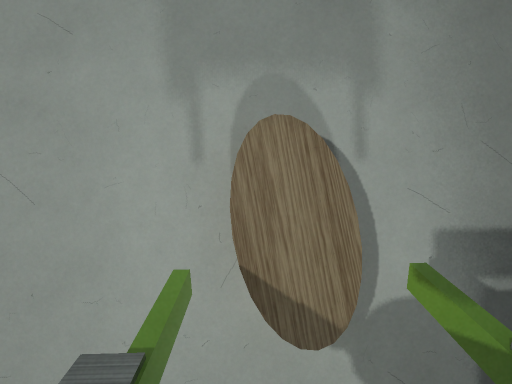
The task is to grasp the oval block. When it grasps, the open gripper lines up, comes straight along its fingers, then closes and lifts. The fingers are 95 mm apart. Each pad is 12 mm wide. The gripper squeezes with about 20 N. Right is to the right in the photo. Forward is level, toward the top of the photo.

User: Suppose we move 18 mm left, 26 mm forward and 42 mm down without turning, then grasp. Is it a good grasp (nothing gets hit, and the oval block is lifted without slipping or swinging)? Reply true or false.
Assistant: false
